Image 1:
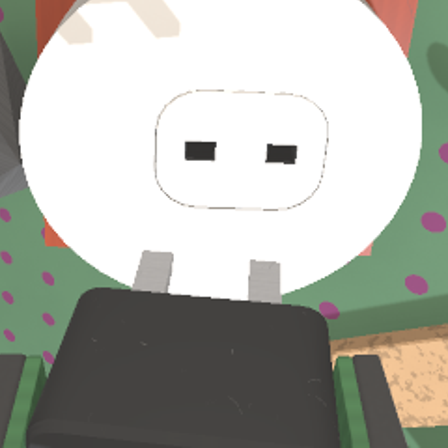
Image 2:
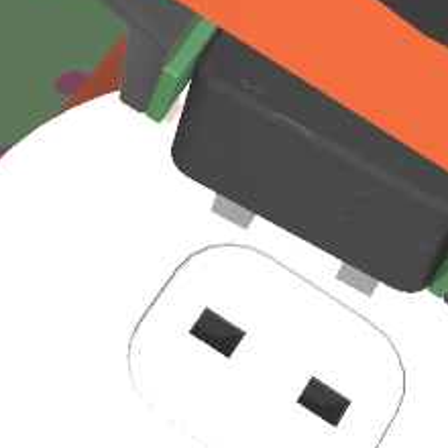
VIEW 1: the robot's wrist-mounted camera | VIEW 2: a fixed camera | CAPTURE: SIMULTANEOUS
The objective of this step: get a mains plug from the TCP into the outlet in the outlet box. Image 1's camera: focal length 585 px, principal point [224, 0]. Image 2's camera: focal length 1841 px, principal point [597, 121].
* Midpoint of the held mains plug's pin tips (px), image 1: [211, 262]
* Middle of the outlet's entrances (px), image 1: [241, 152]
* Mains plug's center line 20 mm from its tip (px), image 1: [199, 346]
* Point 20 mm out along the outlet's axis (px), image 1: [246, 201]
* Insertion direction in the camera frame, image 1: [-0.03, -0.33, 0.94]
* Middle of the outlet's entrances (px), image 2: [271, 367]
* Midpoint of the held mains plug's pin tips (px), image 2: [295, 246]
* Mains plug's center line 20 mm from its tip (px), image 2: [323, 180]
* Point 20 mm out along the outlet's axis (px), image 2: [305, 322]
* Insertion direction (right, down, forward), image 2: [-0.42, 0.48, 0.77]
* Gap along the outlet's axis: 39.1 mm
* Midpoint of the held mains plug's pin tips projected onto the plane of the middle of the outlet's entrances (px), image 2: [228, 342]
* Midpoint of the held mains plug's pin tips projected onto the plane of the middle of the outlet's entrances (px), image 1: [209, 152]
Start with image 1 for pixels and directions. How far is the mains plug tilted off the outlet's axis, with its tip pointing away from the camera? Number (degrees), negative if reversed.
+2
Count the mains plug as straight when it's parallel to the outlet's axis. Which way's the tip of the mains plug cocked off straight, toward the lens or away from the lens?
Away
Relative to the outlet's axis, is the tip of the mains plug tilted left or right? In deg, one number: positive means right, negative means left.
+6
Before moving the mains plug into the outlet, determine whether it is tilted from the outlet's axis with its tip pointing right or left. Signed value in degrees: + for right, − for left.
+6
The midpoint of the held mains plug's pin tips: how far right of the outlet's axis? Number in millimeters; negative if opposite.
-8.5
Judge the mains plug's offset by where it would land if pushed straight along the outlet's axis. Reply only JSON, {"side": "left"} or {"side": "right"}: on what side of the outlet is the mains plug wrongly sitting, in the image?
{"side": "left"}
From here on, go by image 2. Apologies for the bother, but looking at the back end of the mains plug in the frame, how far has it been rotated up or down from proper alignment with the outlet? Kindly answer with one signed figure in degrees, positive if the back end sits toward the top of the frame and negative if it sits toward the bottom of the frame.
+4°
